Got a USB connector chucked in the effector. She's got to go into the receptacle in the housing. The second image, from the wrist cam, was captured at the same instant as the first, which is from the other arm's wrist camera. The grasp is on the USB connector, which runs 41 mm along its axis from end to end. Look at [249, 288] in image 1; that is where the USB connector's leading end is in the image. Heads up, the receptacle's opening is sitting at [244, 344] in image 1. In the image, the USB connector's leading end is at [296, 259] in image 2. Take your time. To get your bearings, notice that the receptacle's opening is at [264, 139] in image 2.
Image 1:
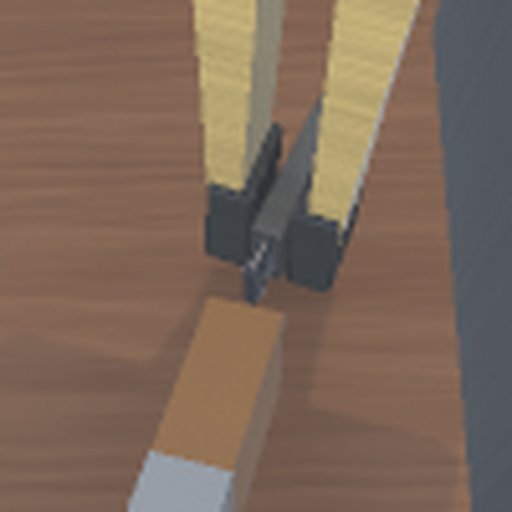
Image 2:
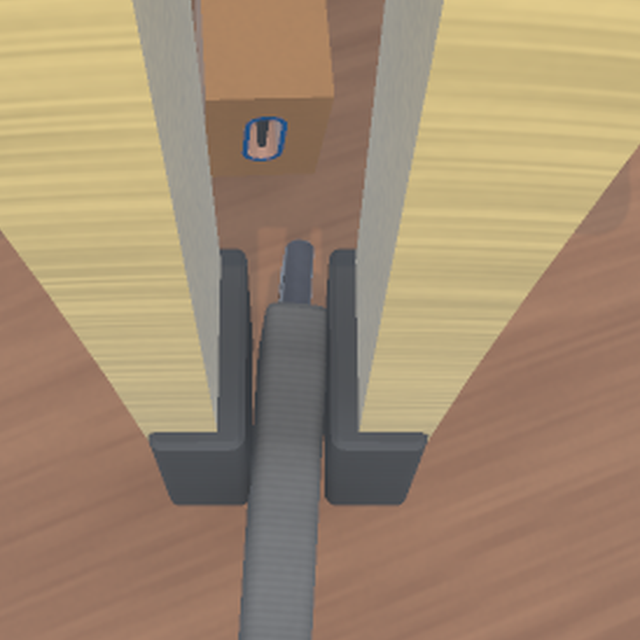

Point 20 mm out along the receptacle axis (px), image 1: [276, 251]
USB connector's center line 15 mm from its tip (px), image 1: [284, 218]
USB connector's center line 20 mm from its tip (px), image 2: [283, 467]
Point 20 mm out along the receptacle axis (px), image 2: [277, 341]
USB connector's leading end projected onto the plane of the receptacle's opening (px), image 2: [288, 142]
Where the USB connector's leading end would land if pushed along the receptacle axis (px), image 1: [229, 344]
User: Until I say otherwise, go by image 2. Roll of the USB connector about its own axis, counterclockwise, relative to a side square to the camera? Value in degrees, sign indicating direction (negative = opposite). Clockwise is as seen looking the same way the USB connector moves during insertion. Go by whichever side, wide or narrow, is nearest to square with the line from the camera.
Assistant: -4
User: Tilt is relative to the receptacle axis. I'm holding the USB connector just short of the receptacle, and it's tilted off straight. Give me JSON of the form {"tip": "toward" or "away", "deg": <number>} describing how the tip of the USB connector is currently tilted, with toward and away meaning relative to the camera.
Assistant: {"tip": "away", "deg": 8}
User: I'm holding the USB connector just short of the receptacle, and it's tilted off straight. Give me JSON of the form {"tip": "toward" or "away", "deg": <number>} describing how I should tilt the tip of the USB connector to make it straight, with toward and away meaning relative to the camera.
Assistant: {"tip": "toward", "deg": 8}
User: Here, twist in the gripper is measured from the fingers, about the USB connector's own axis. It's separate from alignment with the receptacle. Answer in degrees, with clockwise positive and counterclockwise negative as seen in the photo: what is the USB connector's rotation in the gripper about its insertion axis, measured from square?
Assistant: +5°
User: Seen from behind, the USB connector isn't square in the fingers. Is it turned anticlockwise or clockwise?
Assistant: clockwise
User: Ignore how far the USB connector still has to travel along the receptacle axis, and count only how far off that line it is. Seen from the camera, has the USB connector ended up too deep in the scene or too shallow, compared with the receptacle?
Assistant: Too deep
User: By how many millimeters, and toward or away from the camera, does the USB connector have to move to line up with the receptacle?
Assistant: 1 mm toward the camera.
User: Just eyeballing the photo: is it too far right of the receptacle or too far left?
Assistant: It's too far right.
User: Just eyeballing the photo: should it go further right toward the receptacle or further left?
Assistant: It should go further left.
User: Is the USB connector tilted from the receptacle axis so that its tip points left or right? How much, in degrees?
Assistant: 7° right
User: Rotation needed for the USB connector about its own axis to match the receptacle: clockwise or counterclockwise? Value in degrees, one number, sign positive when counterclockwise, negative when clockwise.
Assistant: 1
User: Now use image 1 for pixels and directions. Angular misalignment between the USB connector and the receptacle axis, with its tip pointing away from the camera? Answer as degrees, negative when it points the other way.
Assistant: 9
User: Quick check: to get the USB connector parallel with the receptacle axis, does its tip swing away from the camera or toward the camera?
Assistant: Toward
